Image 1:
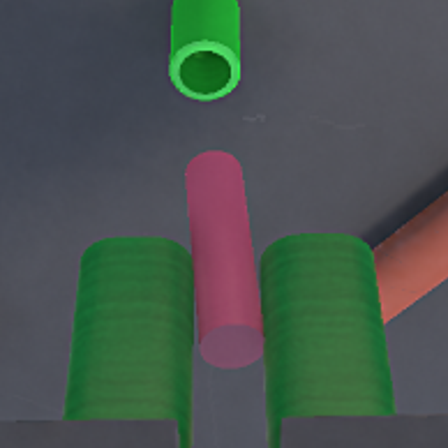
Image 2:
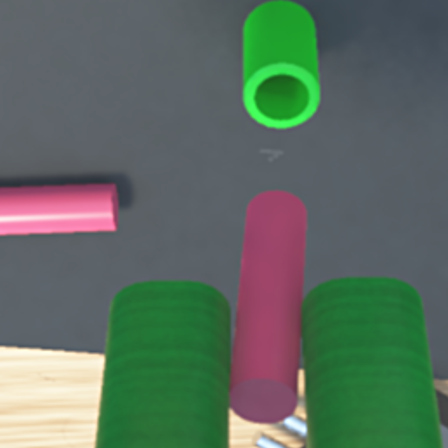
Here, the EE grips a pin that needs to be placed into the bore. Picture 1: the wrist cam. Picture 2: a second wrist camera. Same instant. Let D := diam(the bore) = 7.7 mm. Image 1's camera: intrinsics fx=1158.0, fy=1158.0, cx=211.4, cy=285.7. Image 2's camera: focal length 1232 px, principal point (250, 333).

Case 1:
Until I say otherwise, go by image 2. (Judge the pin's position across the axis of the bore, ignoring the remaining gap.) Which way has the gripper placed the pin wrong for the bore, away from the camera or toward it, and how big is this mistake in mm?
Away from the camera, 0.7 mm.
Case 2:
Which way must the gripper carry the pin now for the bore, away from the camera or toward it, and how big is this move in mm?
Toward the camera, 0.7 mm.
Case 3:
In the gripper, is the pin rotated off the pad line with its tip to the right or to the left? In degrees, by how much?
Right, 4°
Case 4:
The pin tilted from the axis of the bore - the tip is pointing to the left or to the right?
Right
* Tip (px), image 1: (213, 173)
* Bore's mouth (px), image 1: (205, 72)
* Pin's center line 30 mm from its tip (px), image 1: (232, 342)
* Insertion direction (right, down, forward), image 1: [0.00, -0.71, 0.71]
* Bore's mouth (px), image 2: (281, 97)
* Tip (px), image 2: (276, 214)
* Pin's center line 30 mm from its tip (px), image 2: (263, 396)
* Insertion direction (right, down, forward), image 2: [0.00, -0.71, 0.71]
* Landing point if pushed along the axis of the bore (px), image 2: (273, 102)
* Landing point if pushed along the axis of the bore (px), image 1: (212, 68)
